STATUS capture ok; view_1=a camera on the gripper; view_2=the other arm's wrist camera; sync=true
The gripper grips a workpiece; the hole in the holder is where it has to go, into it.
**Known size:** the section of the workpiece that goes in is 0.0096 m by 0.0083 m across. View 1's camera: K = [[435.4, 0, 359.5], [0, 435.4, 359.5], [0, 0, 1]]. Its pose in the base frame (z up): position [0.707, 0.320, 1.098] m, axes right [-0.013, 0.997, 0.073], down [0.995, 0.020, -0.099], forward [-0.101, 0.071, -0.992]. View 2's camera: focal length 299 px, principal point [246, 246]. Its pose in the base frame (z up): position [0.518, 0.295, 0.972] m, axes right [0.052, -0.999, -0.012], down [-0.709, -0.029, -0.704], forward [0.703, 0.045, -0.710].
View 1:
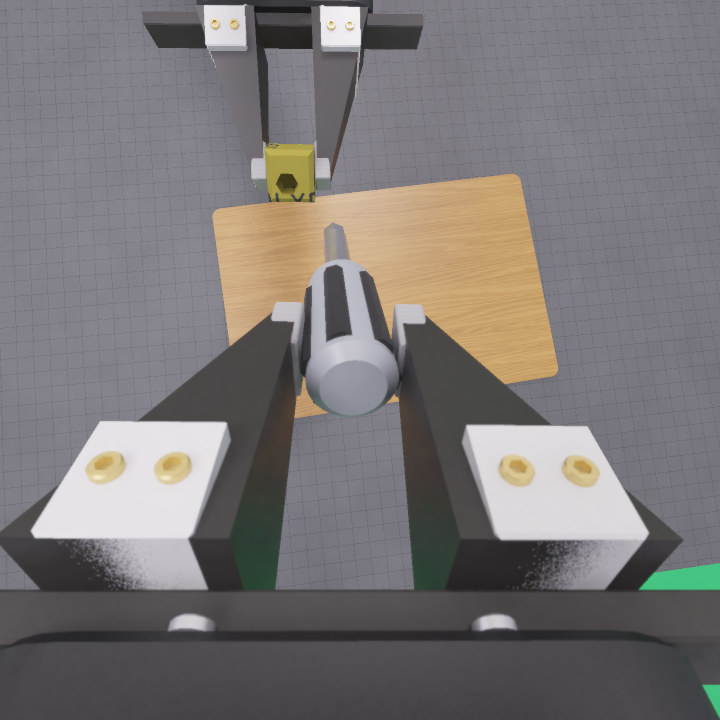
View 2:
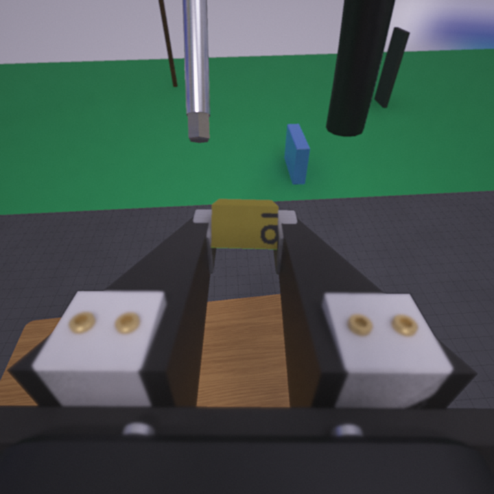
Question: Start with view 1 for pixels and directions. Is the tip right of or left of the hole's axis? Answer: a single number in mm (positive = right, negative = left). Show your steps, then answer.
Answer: Tip at [334, 233], hole at [287, 184]
Gap along the axis ≈ 25.6 mm
Pushed straight in, it lands at [334, 214]
Its miss has a component of 51.5 px right
Scale that way ≈ 2.16 px/mm
Offset = 51.5 / 2.16 = 23.8 mm
Answer: 23.8
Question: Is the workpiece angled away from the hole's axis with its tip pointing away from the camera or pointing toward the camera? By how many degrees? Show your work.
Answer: If it were straight, the workpiece would be seen about 19° from end-on
It's seen about 16° from end-on
Its back end leans 19 - 16 = 3° toward the camera, so its tip points away from the camera
Answer: Away, 3 degrees
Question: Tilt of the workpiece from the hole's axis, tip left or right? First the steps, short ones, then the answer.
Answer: Tip at [334, 233]
50 mm back along its center line: [339, 276]
If it were straight, that would be at [334, 283]
The difference has a component of 3.9 px right
At about 2.97 px/mm, that's 3.9 / 2.97 = 1.3 mm
Its back end leans asin(1.3 / 50) = 1° that way, so its tip points left
Answer: Left
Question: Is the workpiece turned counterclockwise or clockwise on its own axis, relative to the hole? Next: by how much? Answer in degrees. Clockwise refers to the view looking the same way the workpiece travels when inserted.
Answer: Clockwise, 21 degrees
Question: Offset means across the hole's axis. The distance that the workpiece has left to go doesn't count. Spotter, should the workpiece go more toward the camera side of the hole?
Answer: Yes
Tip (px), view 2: [199, 140]
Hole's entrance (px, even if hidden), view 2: [250, 202]
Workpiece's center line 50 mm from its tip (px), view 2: [194, 7]
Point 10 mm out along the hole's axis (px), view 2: [250, 175]
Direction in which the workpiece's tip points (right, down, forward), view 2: [0.01, 0.99, 0.12]
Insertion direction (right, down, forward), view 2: [-0.03, 1.00, 0.07]
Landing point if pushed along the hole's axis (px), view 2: [198, 203]
